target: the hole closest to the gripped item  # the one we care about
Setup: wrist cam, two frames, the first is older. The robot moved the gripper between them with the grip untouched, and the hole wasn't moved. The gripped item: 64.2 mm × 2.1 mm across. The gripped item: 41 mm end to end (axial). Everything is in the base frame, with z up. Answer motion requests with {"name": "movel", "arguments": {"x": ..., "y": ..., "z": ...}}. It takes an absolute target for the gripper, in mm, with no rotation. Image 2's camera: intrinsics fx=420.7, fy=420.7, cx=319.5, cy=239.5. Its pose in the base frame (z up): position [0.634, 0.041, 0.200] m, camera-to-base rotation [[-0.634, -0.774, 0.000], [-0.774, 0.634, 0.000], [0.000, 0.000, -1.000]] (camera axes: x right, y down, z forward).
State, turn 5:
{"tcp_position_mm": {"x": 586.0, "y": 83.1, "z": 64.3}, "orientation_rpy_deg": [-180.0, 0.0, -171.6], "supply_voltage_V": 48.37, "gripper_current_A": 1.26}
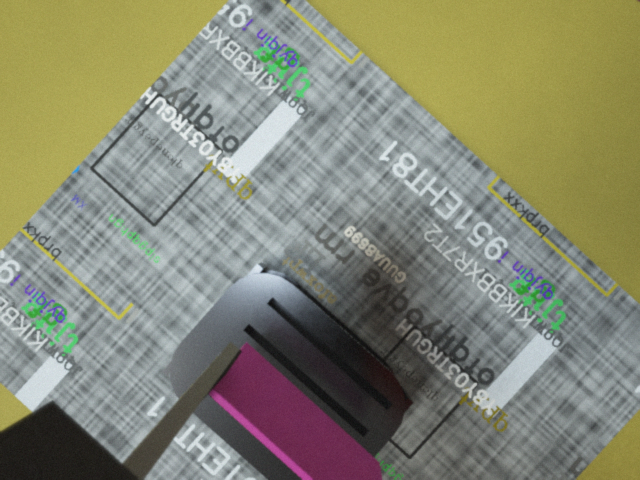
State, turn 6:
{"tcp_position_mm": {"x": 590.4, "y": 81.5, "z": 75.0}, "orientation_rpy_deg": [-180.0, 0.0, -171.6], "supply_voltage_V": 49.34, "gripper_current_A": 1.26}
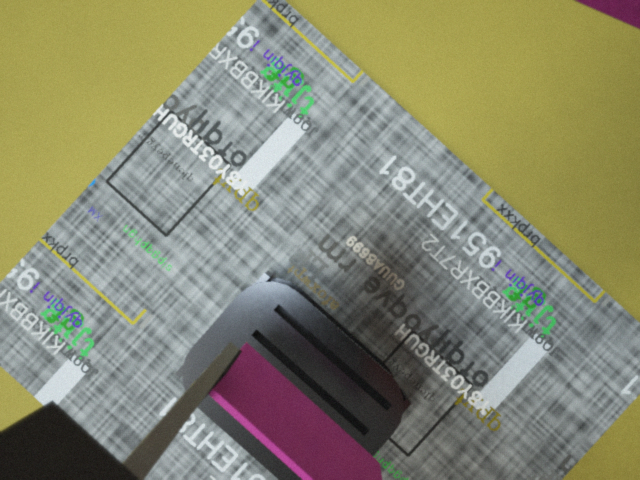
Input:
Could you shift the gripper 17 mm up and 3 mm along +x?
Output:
{"name": "movel", "arguments": {"x": 593.4, "y": 81.5, "z": 92.0}}

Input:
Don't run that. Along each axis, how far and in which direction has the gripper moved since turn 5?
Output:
{"x": 4.4, "y": -1.6, "z": 10.7}

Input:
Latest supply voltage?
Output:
49.34 V
